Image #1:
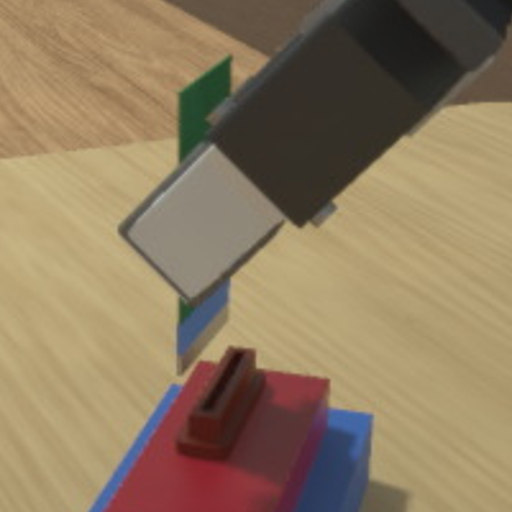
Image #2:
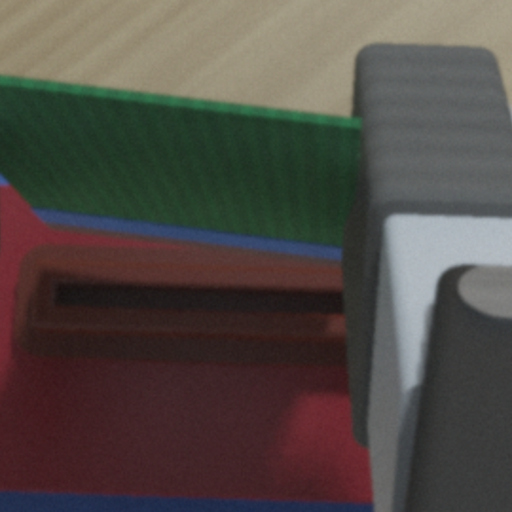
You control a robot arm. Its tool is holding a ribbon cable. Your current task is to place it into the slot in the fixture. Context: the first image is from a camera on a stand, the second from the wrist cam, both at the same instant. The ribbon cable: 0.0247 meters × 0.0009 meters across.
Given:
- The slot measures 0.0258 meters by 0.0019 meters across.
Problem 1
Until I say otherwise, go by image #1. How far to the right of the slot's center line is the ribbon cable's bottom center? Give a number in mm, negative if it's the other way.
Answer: -4

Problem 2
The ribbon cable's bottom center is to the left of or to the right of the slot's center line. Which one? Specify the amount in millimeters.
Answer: Left, 4 mm

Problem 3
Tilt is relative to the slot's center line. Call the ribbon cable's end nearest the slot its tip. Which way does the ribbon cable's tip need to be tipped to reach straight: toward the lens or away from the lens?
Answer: Toward the lens, by 2°.

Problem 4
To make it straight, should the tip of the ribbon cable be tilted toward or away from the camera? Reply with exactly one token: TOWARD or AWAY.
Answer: TOWARD
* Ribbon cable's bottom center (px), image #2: [200, 243]

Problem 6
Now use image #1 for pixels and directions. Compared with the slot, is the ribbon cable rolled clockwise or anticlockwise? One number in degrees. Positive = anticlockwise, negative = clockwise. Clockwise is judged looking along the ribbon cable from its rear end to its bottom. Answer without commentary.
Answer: -6

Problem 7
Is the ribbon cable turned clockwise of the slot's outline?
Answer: Yes.

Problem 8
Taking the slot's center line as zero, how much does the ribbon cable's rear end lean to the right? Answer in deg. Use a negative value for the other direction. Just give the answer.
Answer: -1

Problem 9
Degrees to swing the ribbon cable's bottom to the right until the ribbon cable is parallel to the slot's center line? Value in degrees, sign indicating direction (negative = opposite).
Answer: -1

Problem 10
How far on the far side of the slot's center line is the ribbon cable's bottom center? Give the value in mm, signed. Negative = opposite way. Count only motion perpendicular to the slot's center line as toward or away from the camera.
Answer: 0
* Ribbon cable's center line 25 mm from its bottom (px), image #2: [173, 187]
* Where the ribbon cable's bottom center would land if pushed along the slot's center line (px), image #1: [203, 377]
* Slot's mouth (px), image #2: [206, 298]
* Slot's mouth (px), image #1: [223, 378]
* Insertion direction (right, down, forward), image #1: [0.00, 0.95, 0.31]
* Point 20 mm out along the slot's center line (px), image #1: [226, 277]
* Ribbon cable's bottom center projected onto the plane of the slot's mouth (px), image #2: [202, 253]
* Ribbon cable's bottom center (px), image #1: [204, 346]
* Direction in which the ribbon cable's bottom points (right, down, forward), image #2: [0.04, 0.31, 0.95]
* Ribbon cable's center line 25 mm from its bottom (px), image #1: [205, 219]

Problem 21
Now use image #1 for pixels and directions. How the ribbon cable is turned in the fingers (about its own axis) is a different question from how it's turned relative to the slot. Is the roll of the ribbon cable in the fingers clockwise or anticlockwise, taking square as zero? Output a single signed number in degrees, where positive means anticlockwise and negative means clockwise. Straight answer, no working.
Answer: -6
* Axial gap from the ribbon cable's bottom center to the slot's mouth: 6 mm

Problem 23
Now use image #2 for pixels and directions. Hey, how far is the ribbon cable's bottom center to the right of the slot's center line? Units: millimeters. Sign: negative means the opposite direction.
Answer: 0
